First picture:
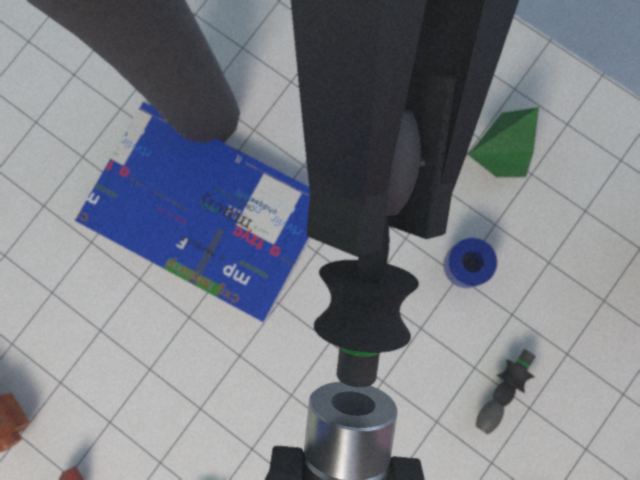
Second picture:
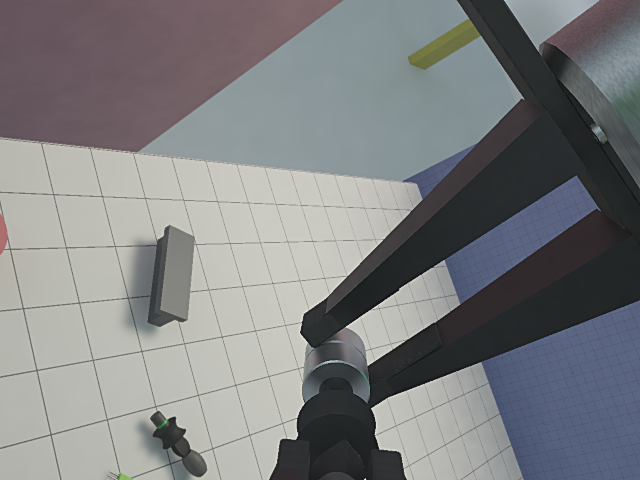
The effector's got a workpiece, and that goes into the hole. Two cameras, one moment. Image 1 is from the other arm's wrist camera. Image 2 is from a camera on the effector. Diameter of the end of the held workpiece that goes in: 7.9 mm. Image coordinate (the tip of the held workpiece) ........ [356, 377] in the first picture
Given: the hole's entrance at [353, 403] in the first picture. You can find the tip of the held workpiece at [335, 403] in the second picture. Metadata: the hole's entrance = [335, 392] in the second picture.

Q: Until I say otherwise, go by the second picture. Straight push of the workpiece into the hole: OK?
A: Yes. It's lined up and straight, so slide it straight in.
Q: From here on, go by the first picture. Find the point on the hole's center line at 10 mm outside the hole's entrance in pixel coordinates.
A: [359, 357]
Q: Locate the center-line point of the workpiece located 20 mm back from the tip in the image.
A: [368, 281]
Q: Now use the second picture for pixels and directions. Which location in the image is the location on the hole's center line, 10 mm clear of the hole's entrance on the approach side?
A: [336, 412]
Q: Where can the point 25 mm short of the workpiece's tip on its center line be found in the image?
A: [336, 463]
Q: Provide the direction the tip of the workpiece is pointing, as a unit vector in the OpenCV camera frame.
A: [0.02, -0.27, 0.96]
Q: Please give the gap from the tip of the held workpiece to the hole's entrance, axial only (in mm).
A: 5.6 mm
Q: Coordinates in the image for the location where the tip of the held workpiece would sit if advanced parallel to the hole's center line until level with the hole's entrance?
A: [335, 392]
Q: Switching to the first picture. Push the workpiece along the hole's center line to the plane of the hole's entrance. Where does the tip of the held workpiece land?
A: [352, 402]
